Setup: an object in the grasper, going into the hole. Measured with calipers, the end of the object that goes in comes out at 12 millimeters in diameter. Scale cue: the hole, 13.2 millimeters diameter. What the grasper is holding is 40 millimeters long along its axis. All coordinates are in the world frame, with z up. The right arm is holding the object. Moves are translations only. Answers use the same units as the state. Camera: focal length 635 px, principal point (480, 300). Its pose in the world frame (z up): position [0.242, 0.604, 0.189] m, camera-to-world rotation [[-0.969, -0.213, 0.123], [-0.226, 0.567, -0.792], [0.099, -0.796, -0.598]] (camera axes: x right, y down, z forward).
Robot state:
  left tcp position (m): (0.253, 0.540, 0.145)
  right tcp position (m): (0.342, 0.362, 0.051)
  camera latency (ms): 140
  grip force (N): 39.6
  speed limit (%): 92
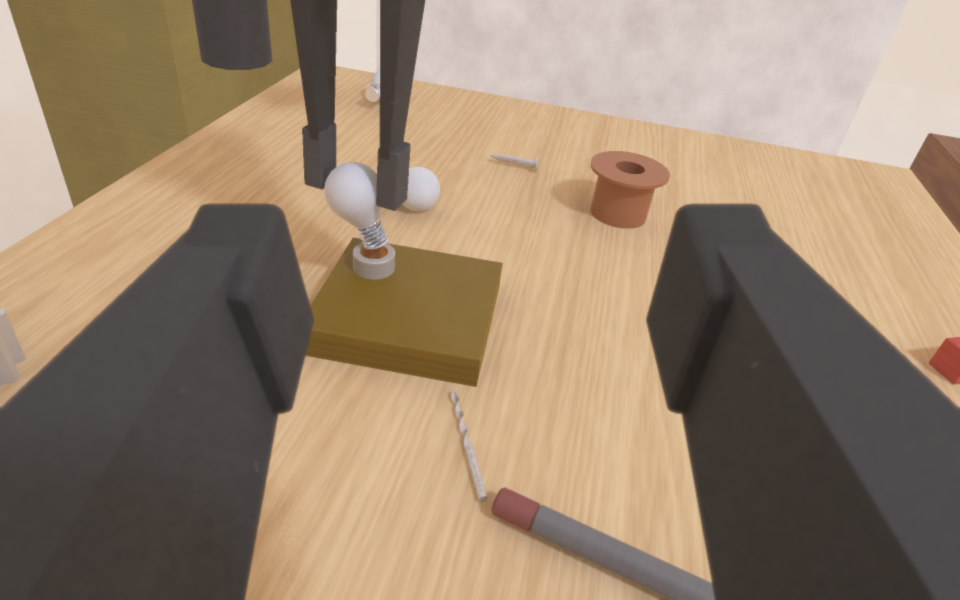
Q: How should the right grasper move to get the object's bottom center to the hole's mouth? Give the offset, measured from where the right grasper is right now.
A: (0.000, 0.003, -0.002)

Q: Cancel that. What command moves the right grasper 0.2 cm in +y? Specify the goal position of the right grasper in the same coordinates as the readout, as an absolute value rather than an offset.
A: (0.342, 0.364, 0.051)
